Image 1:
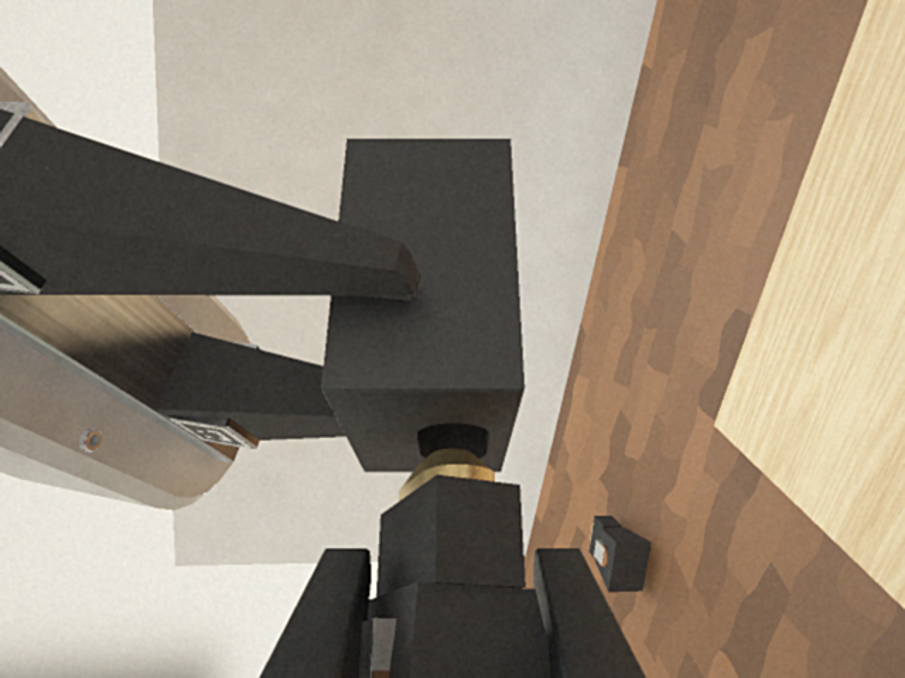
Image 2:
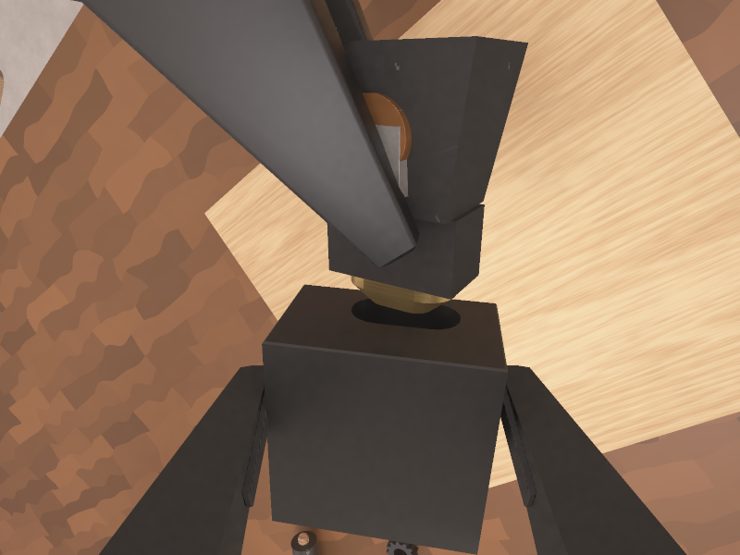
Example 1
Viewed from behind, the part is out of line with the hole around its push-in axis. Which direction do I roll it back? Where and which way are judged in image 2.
Counterclockwise

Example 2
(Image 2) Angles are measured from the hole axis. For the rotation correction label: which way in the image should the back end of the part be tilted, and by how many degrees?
Right, 2°

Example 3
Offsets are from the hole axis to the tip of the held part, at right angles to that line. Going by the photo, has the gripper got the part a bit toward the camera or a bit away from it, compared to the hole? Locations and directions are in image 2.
A bit toward the camera, 1.4 mm.

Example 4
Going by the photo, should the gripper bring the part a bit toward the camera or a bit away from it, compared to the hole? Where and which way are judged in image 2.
A bit away from the camera, 1.4 mm.

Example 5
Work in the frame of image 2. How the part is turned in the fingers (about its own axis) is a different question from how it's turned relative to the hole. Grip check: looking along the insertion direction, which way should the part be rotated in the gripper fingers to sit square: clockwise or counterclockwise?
Counterclockwise

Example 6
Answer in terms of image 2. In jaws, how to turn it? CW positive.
-23°

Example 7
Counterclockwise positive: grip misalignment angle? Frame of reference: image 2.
-23°

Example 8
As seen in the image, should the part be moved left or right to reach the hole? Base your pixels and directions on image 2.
Right

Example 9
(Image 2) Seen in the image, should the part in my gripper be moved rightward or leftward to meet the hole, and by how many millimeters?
Rightward, 0.8 mm
